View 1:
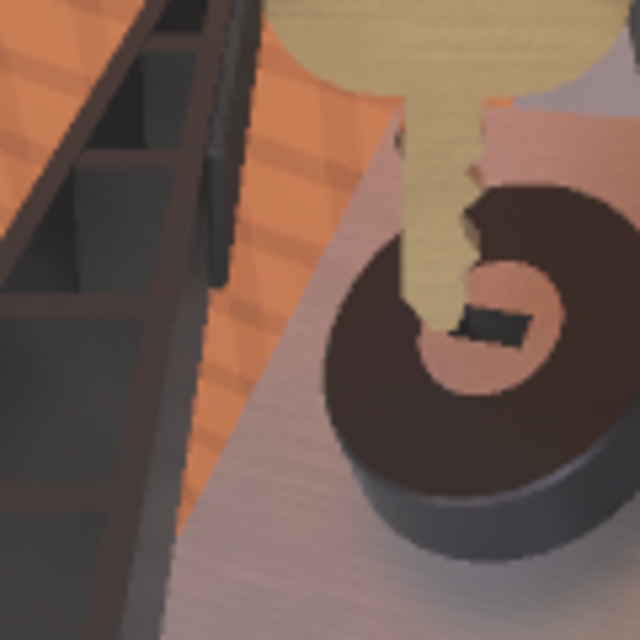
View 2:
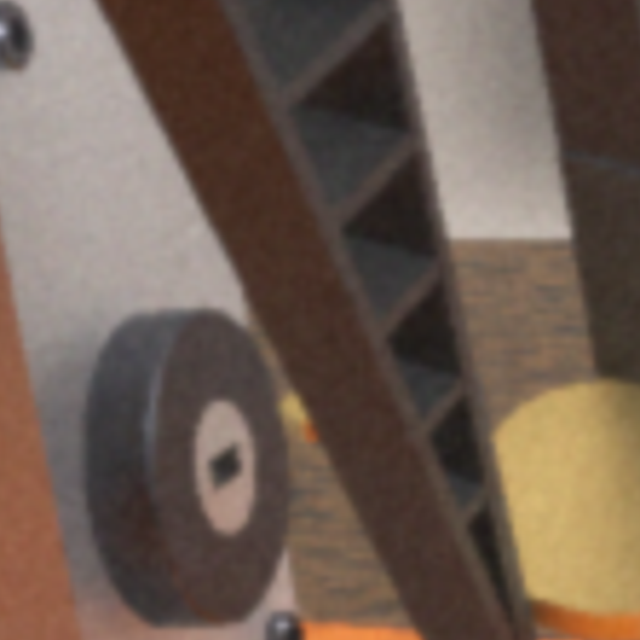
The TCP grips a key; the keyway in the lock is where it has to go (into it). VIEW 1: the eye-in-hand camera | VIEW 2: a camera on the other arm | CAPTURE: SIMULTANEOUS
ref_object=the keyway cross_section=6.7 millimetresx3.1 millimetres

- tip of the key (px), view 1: [443, 318]
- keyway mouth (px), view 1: [490, 326]
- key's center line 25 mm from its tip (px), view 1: [445, 32]
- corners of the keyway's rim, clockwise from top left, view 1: [460, 304], [534, 315], [521, 349], [447, 336]
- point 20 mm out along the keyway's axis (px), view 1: [412, 142]
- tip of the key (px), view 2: [287, 410]
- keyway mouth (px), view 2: [225, 467]
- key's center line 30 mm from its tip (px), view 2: [569, 494]
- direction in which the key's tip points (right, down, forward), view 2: [-0.91, -0.27, 0.33]
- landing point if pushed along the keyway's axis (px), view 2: [214, 414]
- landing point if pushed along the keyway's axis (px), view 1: [471, 383]
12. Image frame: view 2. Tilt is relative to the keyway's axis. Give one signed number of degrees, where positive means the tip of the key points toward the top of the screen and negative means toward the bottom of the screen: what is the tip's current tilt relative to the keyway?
17
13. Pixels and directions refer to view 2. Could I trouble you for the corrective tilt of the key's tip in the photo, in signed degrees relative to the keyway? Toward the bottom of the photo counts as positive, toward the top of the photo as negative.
+17°
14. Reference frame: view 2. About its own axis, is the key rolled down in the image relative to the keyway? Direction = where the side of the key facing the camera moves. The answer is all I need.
yes
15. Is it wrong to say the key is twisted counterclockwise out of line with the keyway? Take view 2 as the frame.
No
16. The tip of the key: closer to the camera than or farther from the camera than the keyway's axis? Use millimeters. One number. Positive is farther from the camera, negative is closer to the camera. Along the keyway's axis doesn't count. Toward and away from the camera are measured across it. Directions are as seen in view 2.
-1
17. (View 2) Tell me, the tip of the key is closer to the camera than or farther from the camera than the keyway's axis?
closer
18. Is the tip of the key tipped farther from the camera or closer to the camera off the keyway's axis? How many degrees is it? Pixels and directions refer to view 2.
farther, 11 degrees
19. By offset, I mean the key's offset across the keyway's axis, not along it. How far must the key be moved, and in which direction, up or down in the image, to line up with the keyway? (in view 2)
5 mm down
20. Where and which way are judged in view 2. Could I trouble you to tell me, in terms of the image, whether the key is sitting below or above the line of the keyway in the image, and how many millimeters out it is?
Above, 5 mm
